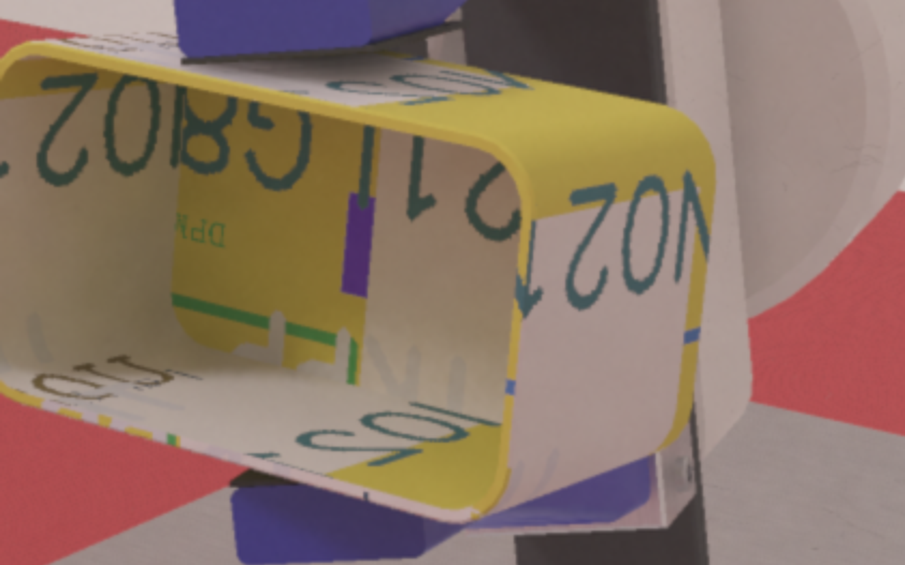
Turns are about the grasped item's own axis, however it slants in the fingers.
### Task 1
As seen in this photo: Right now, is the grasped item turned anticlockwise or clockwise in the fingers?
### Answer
clockwise
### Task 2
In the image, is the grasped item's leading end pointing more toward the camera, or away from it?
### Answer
toward
